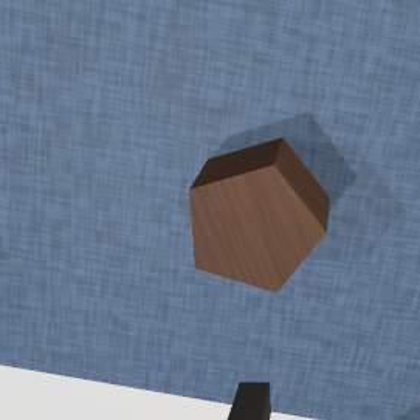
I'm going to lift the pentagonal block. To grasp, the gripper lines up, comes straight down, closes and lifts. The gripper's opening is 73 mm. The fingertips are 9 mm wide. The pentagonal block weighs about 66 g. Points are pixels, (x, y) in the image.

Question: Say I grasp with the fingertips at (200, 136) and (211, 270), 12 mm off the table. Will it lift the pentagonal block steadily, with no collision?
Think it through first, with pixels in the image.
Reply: Way in: clear.
The fingers overlap it by 27 mm from their tips.
Width at the pads: 43 mm
Once gripped, the pads press on it about 20° from head-on.
Weight: about 66 g
Center of mass: (258, 212), 27 mm horizontally from the middle of where it's gripped
The pads can hold that.
Answer: Yes
